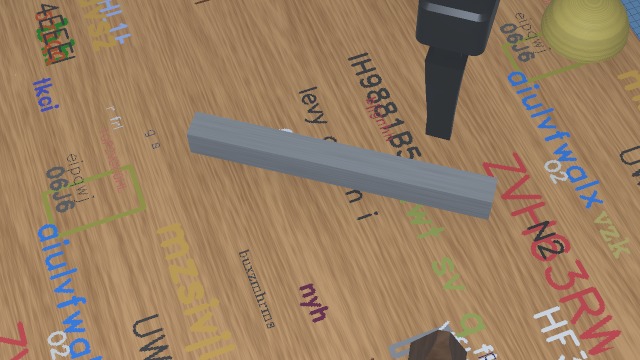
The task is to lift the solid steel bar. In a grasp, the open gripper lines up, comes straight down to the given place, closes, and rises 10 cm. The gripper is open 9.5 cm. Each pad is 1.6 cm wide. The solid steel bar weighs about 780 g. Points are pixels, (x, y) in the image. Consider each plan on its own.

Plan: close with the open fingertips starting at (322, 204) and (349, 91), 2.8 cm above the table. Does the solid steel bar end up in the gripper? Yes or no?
No

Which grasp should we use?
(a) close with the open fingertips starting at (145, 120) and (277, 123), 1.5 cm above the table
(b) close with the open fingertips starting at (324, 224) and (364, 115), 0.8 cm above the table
(b)

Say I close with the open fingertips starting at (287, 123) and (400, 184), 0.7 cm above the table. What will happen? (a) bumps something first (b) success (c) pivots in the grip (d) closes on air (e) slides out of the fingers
a

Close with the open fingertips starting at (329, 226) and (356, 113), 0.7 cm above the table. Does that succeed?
Yes

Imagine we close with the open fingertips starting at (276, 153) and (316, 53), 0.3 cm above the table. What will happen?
A finger hits the solid steel bar on the way in.

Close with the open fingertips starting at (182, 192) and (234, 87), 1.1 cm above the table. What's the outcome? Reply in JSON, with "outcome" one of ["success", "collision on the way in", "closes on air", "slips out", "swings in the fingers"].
{"outcome": "swings in the fingers"}

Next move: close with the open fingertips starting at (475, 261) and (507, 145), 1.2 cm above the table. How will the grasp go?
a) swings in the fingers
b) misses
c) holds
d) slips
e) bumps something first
a

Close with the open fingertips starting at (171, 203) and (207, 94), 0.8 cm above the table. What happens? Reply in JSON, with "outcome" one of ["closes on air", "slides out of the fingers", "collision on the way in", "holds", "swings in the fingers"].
{"outcome": "swings in the fingers"}
